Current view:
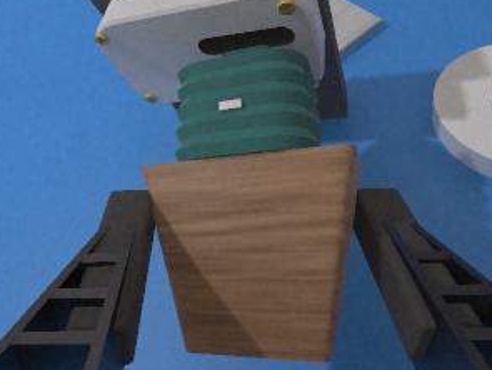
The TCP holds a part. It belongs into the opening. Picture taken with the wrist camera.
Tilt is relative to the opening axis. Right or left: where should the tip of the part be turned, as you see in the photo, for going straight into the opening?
right
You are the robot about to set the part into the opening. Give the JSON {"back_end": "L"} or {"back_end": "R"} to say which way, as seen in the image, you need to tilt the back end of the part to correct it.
{"back_end": "L"}
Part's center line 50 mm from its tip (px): [255, 227]
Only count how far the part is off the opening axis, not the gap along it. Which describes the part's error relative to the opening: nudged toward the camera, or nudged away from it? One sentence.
It's nudged away from the camera.
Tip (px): [246, 50]
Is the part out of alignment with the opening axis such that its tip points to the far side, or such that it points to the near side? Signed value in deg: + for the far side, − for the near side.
-11
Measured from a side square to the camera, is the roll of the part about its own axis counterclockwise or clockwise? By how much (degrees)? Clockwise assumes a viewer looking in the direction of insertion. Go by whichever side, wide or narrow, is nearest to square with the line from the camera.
Counterclockwise, 15 deg
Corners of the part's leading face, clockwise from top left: [224, 52], [266, 44], [268, 49], [227, 57]
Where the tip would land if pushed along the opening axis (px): [246, 48]
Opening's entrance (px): [244, 41]
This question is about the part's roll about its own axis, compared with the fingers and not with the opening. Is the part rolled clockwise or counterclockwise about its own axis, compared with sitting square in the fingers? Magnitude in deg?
Counterclockwise, 22 deg
